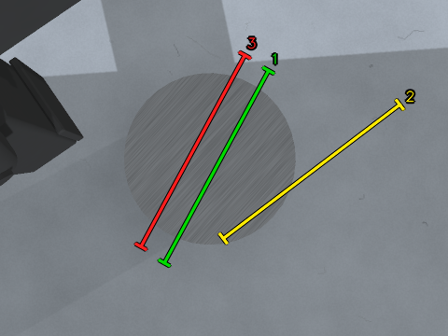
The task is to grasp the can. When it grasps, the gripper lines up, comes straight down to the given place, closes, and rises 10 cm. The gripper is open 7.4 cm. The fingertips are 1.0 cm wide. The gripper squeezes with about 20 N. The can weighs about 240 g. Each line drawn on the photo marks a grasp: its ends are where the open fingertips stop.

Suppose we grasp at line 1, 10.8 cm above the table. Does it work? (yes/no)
yes
